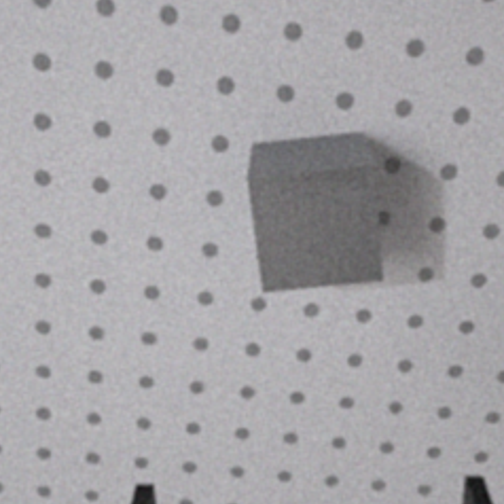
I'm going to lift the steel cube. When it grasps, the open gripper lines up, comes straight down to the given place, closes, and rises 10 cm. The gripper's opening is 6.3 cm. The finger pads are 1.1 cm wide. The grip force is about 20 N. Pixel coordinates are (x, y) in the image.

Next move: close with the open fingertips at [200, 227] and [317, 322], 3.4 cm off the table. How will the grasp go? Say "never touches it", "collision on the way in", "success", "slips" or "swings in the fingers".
slips
